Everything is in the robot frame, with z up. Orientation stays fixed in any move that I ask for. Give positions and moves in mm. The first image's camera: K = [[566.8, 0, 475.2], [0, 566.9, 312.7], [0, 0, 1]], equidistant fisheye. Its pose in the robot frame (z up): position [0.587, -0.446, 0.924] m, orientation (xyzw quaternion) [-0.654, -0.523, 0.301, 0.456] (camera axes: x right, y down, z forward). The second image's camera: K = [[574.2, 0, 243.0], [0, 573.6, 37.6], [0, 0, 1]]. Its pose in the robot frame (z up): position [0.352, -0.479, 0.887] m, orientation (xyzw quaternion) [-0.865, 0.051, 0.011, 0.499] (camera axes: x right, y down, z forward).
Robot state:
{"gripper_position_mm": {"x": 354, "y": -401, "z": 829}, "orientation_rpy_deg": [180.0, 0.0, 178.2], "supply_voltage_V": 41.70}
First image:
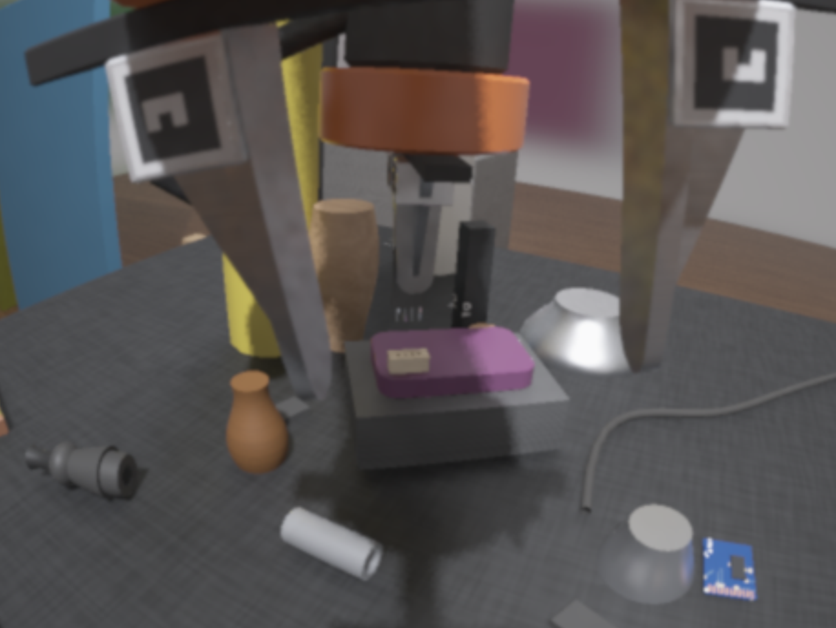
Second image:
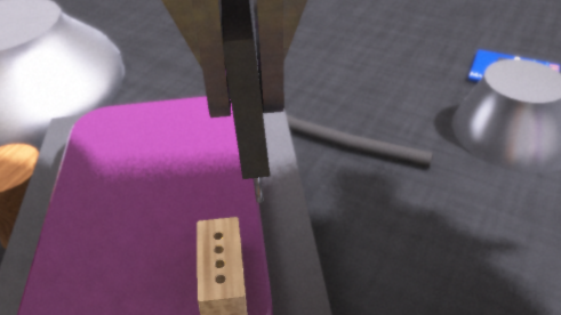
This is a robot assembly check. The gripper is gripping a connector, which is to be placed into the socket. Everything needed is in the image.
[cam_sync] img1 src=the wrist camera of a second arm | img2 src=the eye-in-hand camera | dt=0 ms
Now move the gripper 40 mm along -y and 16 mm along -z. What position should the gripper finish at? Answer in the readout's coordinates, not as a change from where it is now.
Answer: {"x": 354, "y": -441, "z": 813}

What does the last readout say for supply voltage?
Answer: 41.70 V
